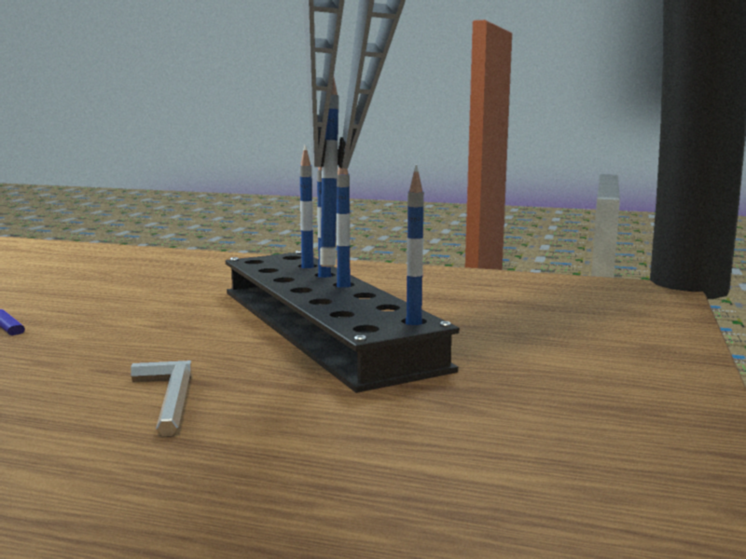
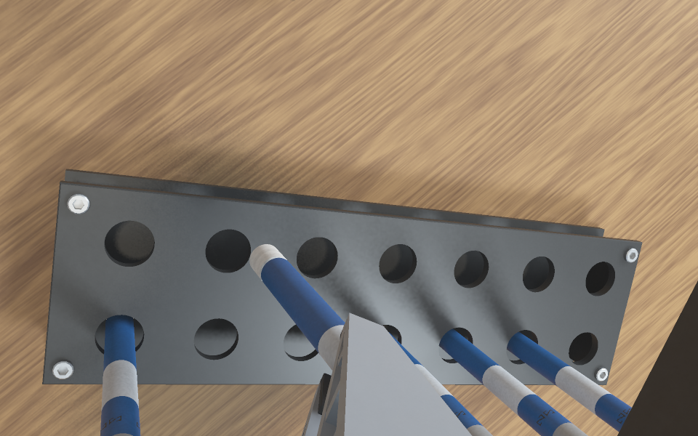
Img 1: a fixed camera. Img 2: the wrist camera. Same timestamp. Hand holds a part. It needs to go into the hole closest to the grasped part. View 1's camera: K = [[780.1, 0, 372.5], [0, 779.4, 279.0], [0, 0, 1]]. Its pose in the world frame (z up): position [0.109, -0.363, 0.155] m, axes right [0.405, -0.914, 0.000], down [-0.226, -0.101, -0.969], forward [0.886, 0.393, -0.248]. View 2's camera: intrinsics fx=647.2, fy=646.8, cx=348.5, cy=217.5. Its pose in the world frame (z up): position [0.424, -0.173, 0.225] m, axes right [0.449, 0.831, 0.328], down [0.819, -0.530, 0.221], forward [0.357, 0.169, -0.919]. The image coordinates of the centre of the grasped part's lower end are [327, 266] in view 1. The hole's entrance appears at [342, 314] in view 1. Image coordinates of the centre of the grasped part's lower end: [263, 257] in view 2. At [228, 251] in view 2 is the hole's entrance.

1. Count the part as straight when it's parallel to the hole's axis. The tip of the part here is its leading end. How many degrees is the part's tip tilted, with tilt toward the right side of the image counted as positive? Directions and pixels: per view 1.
-2°
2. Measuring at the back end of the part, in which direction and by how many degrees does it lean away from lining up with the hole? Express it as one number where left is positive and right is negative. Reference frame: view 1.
-2°
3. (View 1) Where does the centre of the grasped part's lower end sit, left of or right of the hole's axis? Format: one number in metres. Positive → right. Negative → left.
-0.008
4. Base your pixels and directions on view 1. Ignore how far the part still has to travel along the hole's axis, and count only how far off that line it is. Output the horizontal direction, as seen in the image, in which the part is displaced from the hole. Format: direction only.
left
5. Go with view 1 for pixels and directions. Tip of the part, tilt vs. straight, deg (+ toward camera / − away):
9°
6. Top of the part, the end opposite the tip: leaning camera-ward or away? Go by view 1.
Away
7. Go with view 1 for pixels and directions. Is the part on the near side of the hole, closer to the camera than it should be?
No
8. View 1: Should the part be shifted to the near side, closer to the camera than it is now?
Yes
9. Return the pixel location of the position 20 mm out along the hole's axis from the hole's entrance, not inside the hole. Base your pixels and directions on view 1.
[341, 280]
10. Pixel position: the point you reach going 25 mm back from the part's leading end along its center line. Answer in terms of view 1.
[328, 221]
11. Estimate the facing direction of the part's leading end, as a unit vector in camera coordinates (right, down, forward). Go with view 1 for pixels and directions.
[-0.03, 1.00, 0.08]
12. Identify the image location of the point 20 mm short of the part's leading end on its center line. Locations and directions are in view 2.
[288, 287]
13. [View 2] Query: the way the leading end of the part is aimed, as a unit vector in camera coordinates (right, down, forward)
[-0.43, -0.33, 0.84]
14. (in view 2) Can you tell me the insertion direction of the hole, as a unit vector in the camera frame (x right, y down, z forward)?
[-0.33, -0.22, 0.92]
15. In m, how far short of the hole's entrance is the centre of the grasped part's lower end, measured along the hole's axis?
0.028 m
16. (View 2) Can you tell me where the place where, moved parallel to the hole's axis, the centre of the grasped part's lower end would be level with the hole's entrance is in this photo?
[245, 233]
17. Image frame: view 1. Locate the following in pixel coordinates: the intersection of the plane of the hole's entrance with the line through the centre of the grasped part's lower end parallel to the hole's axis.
[328, 313]
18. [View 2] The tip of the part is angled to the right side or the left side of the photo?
It is angled to the left side.
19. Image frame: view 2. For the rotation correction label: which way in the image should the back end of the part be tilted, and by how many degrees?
Left, 7°
